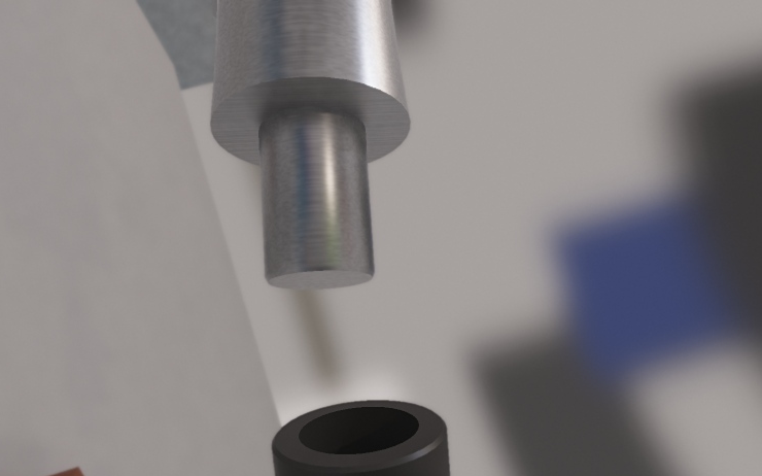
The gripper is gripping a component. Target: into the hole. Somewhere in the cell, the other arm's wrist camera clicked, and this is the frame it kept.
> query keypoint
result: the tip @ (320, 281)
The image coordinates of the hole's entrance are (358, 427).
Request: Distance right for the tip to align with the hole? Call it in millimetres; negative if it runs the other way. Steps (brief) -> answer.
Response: Tip at (320, 281), hole at (358, 427)
Gap along the axis ≈ 16.5 mm
Pushed straight in, it lands at (336, 429)
Its miss has a component of 22.9 px left
Scale that way ≈ 9.09 px/mm
Offset = 22.9 / 9.09 = 2.5 mm
Answer: 2.5
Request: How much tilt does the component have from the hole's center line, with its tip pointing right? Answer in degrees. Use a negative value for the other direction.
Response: -2
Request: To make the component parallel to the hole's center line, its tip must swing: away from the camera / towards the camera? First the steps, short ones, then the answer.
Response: If it were straight, the component would be seen about 85° from end-on
It's seen about 100° from end-on
Its tail end leans 100 - 85 = 15° away from the camera, so its tip points towards the camera
Answer: Away
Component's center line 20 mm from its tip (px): (311, 102)
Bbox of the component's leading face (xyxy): [267, 270, 372, 289]
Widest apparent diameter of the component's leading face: 105 px
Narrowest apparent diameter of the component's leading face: 18 px
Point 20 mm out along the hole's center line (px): (341, 245)
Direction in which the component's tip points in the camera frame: [0.06, 0.99, -0.11]
